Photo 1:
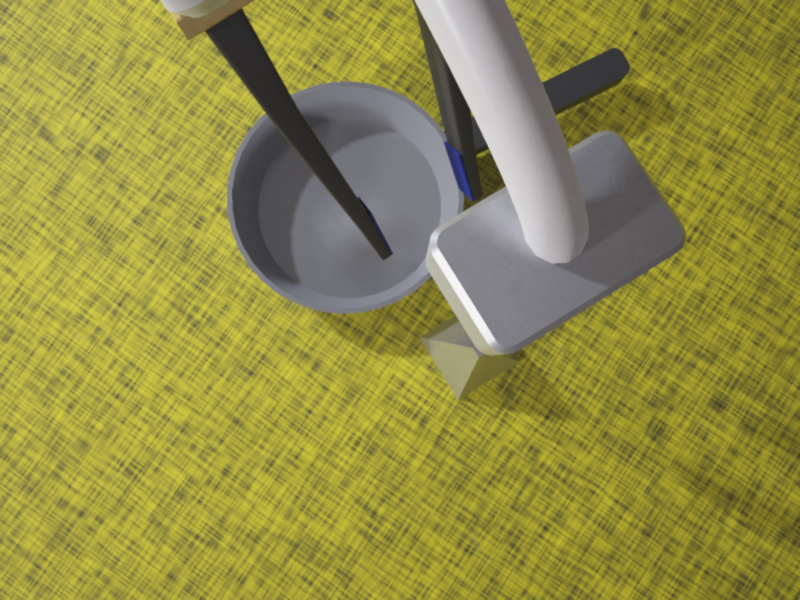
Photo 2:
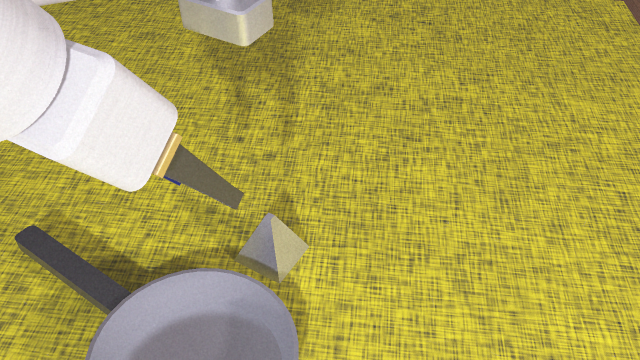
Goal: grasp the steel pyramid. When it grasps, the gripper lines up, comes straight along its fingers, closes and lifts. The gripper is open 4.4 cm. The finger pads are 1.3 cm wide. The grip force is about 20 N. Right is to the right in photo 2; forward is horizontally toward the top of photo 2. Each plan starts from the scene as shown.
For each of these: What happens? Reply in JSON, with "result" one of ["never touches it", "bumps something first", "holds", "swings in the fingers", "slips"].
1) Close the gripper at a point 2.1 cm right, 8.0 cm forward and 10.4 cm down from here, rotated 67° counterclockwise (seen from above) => {"result": "never touches it"}
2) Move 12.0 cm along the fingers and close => {"result": "slips"}
